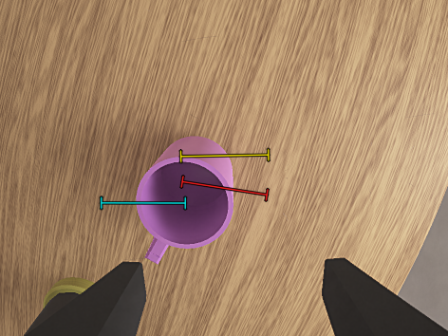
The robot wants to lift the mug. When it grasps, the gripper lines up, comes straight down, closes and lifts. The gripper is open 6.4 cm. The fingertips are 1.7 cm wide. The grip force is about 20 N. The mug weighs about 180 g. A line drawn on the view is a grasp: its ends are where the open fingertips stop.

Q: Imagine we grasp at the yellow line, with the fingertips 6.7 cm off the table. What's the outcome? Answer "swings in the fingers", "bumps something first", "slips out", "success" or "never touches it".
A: bumps something first
